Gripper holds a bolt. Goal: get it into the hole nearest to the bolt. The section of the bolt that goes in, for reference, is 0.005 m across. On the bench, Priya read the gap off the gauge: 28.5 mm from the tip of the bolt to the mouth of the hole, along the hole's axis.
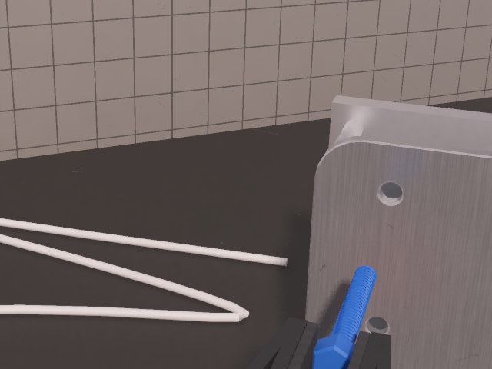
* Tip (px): (365, 274)
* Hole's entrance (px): (390, 193)
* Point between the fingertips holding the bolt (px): (336, 354)
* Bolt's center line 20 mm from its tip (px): (349, 320)
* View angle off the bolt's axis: 29 degrees
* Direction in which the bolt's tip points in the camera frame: [0.28, -0.38, 0.88]
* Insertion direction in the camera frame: [0.28, -0.38, 0.88]
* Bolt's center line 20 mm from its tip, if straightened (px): (349, 320)
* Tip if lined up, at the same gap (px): (371, 244)
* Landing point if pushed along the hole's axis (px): (384, 221)

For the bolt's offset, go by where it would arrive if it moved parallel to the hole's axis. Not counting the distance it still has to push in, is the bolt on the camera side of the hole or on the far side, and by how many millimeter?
On the far side, 7.7 mm.

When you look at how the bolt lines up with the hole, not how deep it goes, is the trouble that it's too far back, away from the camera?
Yes
